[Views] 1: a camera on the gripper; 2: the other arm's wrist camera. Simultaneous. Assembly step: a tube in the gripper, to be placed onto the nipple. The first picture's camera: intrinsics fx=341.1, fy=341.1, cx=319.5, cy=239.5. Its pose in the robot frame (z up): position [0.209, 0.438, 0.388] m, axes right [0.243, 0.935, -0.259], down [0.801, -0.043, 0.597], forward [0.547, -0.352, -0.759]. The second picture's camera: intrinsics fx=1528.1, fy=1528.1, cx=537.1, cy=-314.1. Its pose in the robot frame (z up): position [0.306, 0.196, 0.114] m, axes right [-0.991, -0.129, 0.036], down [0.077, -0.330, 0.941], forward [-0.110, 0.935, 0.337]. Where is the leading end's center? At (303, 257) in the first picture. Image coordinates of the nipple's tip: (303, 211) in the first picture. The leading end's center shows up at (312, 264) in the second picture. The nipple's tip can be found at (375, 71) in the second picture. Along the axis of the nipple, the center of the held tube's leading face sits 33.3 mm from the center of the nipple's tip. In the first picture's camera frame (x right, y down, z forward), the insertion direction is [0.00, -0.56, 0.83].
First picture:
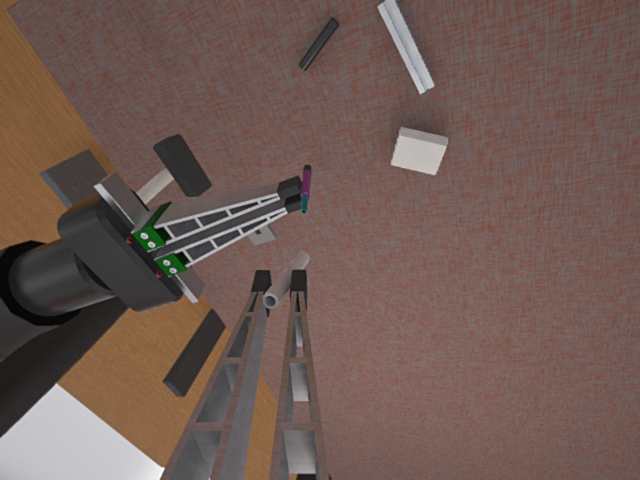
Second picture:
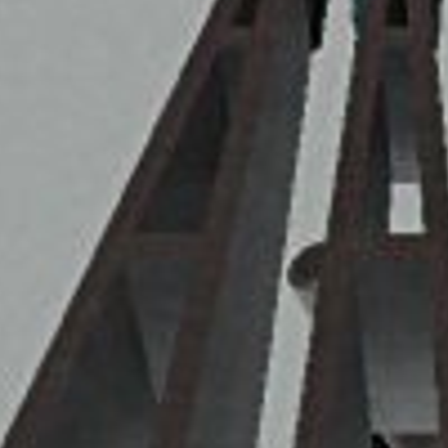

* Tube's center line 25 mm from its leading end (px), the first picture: (289, 275)
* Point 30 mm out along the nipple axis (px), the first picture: (301, 238)
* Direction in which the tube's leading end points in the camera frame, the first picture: [0.22, -0.31, 0.93]
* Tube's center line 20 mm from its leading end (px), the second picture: (370, 360)
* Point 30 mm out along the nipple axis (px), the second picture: (389, 226)
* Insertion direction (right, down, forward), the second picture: [0.00, -0.82, -0.57]
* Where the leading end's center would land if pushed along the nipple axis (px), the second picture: (288, 93)
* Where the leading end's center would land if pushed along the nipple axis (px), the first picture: (305, 225)
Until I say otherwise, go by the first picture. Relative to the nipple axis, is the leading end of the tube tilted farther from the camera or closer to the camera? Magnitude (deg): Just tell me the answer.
15 degrees farther
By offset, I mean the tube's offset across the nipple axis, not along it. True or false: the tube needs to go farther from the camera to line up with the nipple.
False
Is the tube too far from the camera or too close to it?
Too far from the camera, by 10.3 mm.
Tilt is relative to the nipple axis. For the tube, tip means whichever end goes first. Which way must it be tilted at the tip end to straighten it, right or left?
left
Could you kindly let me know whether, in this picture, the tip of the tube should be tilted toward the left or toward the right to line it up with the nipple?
The tip should be tilted toward the left.
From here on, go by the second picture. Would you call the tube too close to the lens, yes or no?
Yes
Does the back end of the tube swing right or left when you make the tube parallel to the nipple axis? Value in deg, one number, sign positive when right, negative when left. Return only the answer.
-18
